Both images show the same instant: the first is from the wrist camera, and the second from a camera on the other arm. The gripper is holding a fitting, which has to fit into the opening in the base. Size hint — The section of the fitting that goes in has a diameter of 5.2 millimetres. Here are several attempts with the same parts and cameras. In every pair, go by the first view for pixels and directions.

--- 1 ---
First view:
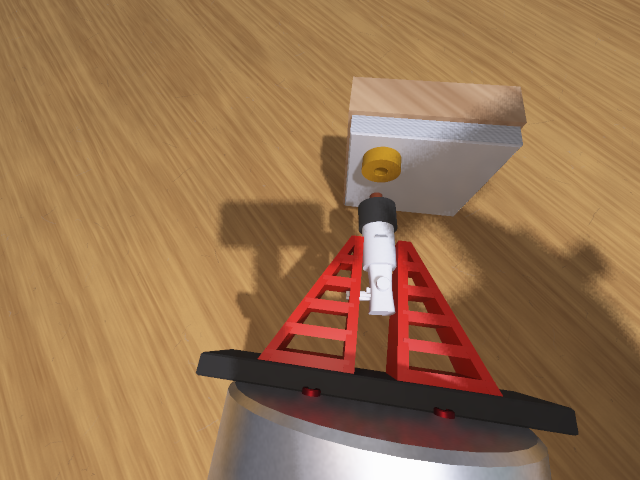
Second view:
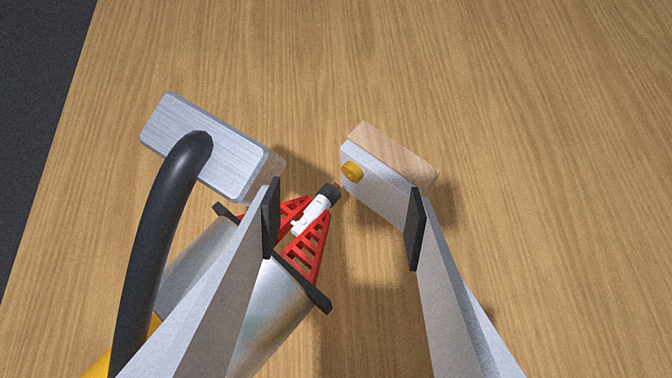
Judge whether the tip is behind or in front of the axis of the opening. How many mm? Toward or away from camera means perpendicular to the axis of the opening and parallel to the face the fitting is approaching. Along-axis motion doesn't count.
in front, 0.5 mm
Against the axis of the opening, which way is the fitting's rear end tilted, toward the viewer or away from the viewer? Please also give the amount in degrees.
toward, 4°
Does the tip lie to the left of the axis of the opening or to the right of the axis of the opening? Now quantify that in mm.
left, 1.3 mm

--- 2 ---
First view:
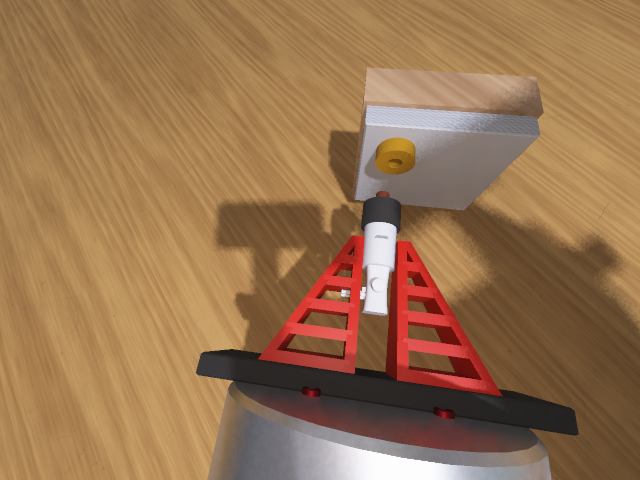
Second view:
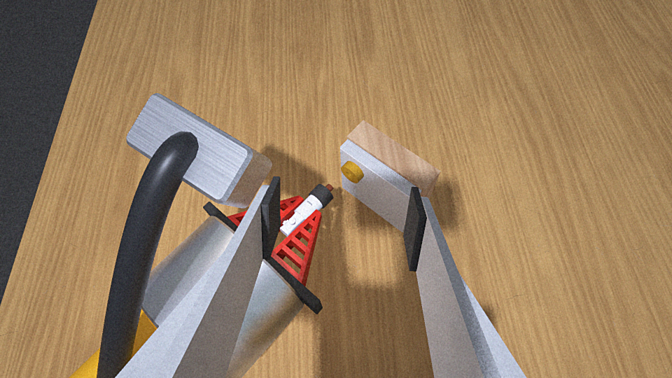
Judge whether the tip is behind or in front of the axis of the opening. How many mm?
in front, 0.9 mm
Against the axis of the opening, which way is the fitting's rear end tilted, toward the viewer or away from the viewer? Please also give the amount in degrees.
toward, 1°
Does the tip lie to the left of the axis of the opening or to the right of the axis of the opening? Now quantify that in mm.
left, 4.1 mm

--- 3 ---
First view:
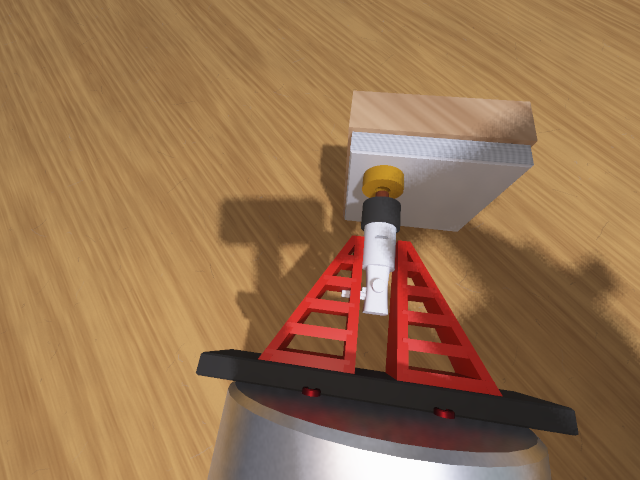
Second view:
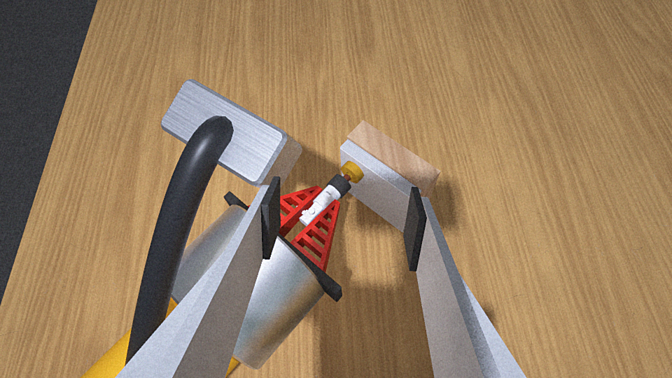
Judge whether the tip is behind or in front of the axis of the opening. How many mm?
0.0 mm
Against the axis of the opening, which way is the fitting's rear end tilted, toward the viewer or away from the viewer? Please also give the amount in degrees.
0°
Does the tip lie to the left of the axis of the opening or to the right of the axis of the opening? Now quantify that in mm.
0.0 mm

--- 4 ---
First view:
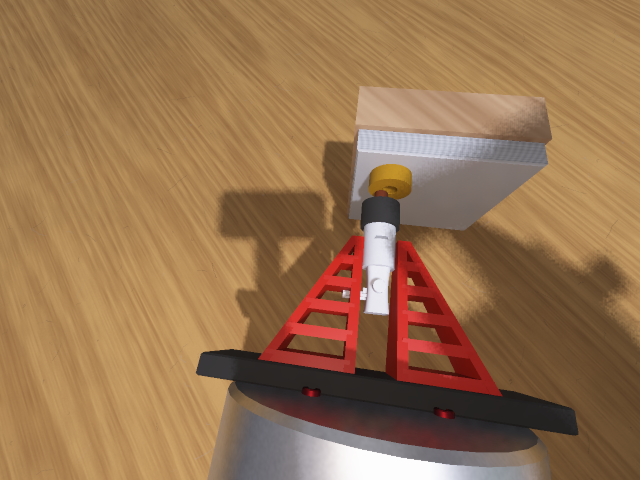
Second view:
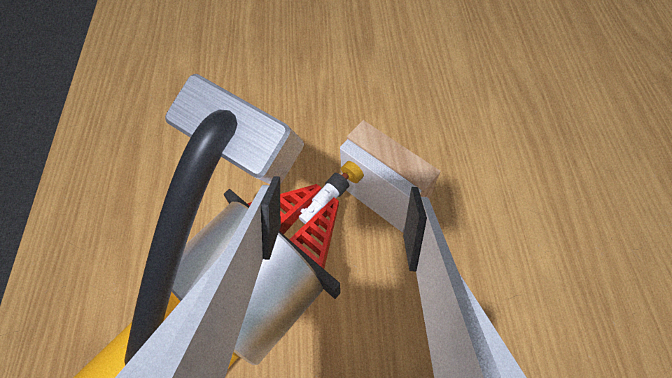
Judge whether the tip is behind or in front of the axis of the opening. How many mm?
behind, 2.1 mm
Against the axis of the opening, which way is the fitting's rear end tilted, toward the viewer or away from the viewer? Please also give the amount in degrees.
0°
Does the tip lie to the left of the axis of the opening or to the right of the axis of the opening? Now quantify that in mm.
left, 3.1 mm
